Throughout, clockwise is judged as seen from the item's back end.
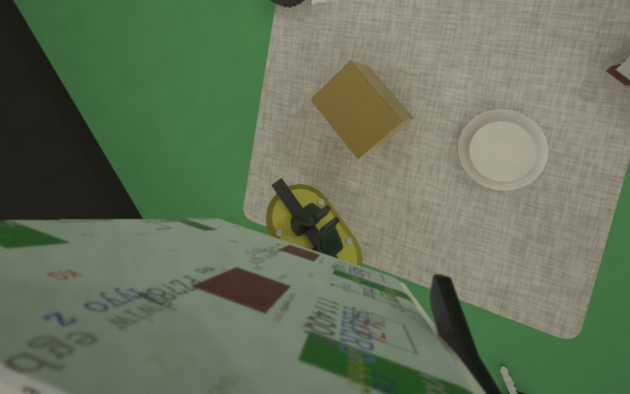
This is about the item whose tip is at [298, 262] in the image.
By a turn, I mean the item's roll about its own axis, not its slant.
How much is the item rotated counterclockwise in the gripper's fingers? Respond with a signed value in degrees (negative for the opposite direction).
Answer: -17.0
